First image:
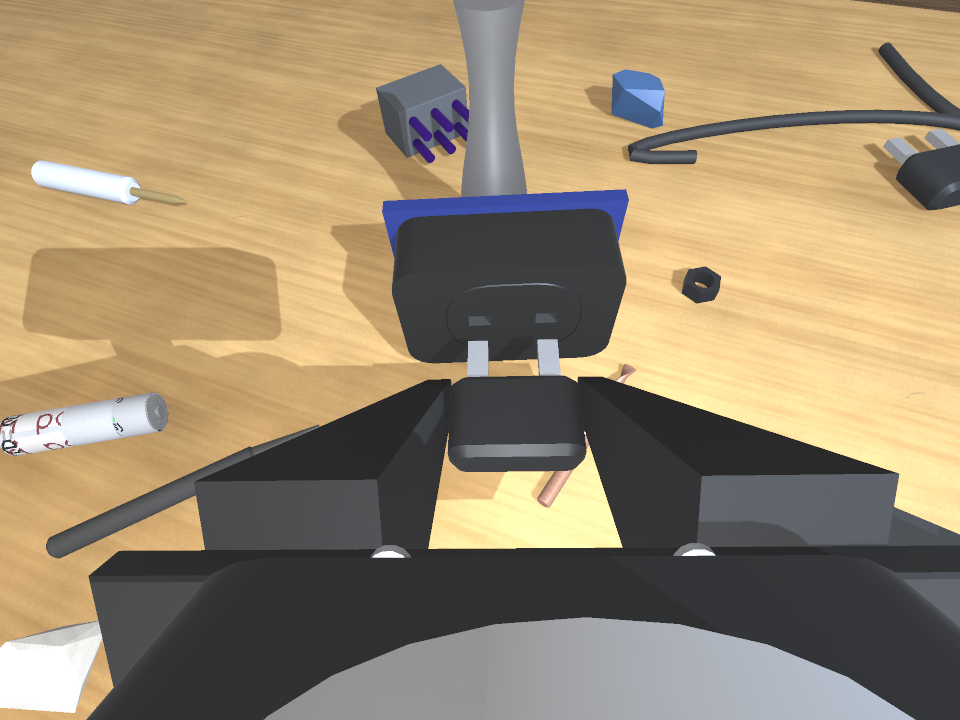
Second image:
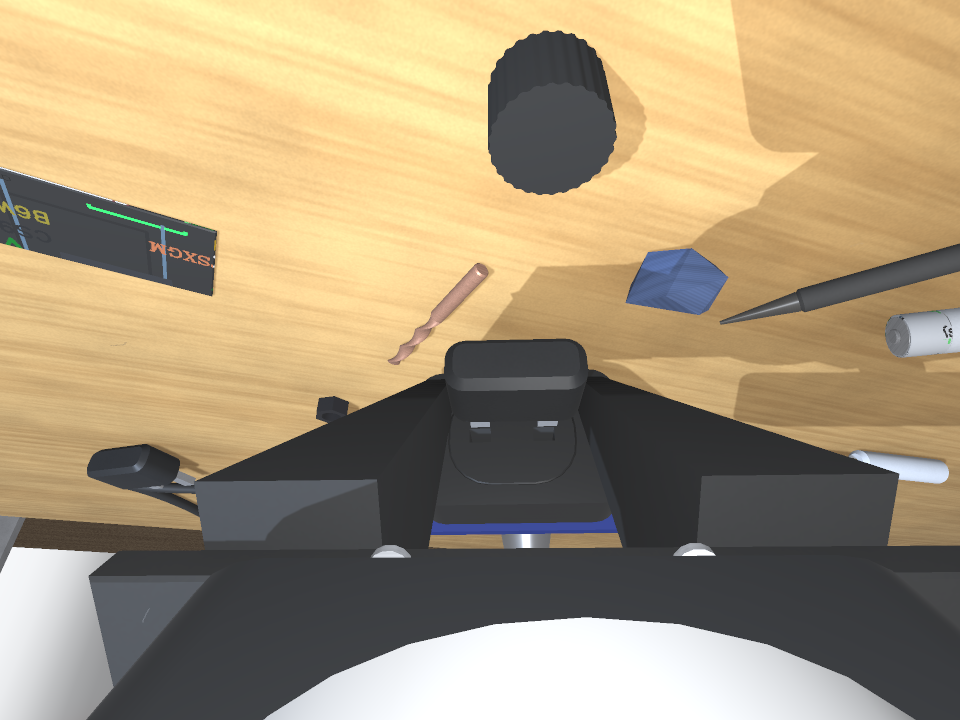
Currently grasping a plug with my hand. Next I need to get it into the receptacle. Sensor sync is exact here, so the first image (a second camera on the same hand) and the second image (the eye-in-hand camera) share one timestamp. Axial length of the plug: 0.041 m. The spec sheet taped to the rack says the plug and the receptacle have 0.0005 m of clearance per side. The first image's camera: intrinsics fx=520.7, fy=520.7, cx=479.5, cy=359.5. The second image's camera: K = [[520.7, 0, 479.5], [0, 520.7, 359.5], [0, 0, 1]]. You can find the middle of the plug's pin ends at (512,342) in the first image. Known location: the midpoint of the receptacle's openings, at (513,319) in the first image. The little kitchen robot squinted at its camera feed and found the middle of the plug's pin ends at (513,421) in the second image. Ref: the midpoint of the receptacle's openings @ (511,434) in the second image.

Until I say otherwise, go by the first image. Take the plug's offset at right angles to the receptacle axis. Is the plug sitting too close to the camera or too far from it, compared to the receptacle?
Too far
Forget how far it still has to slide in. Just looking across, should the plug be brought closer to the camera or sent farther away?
closer
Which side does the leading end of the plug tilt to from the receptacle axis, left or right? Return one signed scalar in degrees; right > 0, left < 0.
1.3
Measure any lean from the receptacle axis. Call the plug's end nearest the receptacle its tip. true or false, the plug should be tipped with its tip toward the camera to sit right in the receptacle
true
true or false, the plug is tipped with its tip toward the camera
false
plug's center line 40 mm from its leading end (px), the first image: (516,459)
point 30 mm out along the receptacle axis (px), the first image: (518,400)
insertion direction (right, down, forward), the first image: [-0.02, -0.85, 0.53]
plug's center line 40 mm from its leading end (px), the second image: (515,362)
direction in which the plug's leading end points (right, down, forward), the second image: [0.04, 0.50, 0.87]
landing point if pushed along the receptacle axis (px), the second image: (513,432)
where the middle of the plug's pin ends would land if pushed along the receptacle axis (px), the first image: (511,321)
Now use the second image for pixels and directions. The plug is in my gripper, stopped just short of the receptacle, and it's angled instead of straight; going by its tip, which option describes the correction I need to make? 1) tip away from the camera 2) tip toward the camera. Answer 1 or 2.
2
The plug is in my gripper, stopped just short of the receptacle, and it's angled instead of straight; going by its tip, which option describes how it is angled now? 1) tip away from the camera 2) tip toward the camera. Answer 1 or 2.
1
